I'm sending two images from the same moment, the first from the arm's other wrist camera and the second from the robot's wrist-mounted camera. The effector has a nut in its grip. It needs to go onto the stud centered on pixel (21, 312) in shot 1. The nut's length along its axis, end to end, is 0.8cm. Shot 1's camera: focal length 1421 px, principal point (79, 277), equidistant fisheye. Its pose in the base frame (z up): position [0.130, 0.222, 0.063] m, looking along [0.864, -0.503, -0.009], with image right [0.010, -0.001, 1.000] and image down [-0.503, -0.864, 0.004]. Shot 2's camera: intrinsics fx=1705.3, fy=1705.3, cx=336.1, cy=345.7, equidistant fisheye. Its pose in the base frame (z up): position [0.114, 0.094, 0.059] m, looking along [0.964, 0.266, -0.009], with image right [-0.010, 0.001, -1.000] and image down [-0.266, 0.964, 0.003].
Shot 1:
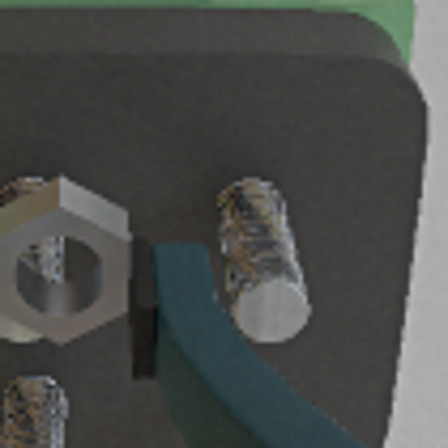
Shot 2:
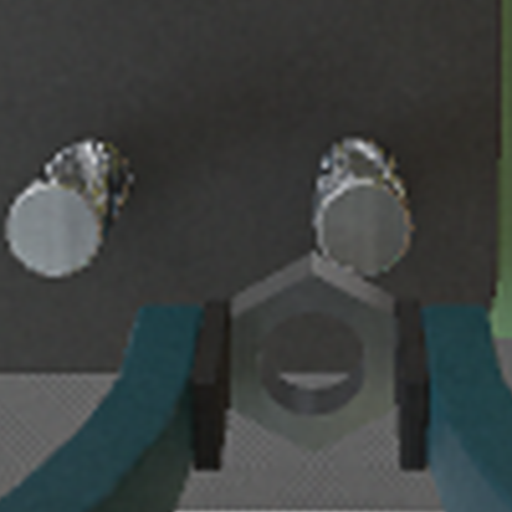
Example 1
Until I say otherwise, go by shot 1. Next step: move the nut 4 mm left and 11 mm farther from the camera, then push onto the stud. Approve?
Yes. It's already straight, so go ahead.
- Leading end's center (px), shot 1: (61, 244)
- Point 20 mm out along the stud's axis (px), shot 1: (13, 402)
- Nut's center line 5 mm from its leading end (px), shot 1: (60, 263)
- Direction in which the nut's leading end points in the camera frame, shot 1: [0.00, -0.47, 0.88]
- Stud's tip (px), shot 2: (364, 228)
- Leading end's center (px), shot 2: (313, 339)
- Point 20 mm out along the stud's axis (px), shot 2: (369, 273)
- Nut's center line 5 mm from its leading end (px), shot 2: (313, 354)
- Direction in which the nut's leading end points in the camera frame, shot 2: [0.00, -0.30, 0.95]
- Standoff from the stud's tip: 2 mm
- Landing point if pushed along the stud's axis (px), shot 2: (313, 334)
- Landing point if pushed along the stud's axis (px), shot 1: (61, 236)

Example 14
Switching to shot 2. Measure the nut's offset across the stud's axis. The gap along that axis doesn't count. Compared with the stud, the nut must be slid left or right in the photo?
Right
